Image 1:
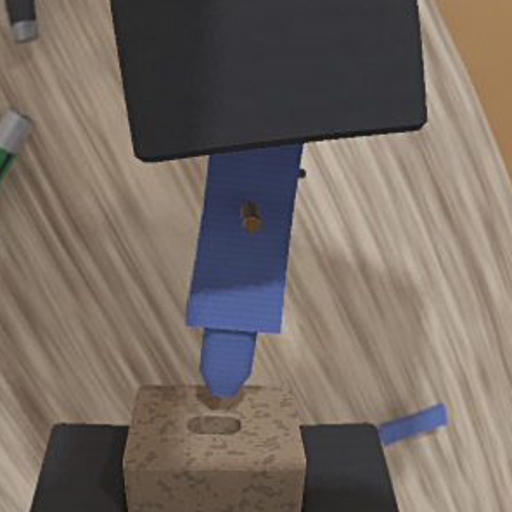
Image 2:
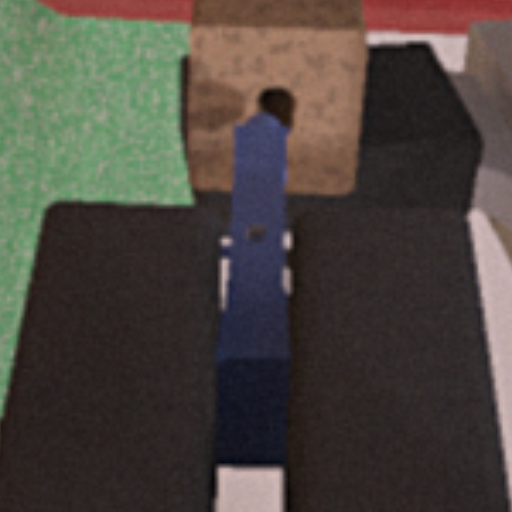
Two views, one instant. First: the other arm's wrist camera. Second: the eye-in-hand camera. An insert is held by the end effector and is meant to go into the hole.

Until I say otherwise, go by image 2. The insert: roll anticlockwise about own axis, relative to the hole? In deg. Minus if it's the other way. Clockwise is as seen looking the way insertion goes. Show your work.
Across its tip, its midline runs from [252, 126] to [270, 126]
Matched to the hole, that would run from [252, 125] to [270, 126]
So it's rolled about 1° anticlockwise
Answer: +1
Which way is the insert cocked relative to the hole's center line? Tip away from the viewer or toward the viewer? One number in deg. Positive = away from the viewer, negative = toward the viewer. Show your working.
If it were straight, the insert would be seen about 34° from end-on
It's seen about 28° from end-on
Its tail end leans 34 - 28 = 6° toward the viewer, so its tip points away from the viewer
Answer: +6
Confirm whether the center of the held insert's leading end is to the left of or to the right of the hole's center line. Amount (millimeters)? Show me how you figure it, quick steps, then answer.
Tip at [261, 126], hole at [274, 114]
Gap along the axis ≈ 2.8 mm
Pushed straight in, it lands at [261, 106]
Its miss has a component of 13.1 px to the left
Scale that way ≈ 12.58 px/mm
Offset = 13.1 / 12.58 = 1.0 mm
Answer: left, 1.0 mm
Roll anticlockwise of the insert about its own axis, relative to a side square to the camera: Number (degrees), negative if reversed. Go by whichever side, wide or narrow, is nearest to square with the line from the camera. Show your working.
Across its tip, its midline runs from [252, 126] to [270, 126]
Square to the camera, that would run from [252, 126] to [270, 126]
So it's rolled about 0°
Answer: 0
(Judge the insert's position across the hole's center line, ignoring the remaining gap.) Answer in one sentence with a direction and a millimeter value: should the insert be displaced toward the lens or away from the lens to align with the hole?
It should be displaced 0.7 mm away from the lens.
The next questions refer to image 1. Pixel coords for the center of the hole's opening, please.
[214, 424]
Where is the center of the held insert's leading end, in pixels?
[222, 393]
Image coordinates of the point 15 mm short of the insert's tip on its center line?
[242, 240]
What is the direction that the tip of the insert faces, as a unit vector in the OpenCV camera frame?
[-0.11, 0.94, 0.33]
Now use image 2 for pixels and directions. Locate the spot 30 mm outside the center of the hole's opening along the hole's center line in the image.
[274, 391]
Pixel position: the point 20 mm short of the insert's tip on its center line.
[256, 275]
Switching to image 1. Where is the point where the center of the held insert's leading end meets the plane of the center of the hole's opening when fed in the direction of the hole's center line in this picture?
[221, 417]
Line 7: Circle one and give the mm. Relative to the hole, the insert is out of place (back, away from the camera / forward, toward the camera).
Back, away from the camera, 1.1 mm
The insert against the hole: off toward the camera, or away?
away
